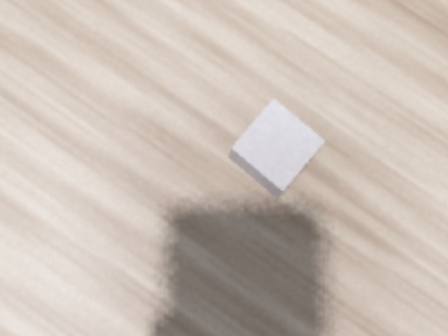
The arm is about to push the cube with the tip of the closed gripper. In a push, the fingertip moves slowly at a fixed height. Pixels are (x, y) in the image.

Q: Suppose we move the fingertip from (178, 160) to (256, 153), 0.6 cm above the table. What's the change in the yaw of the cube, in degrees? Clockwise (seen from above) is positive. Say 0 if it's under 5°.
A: 0
